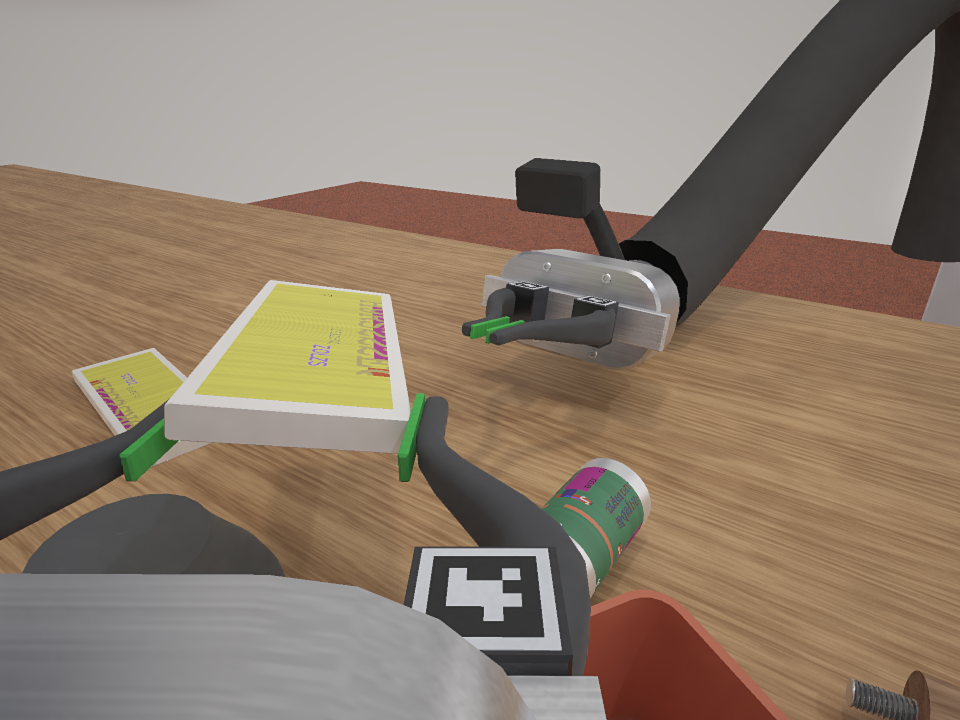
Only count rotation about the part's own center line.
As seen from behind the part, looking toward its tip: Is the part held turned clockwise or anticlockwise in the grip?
Clockwise
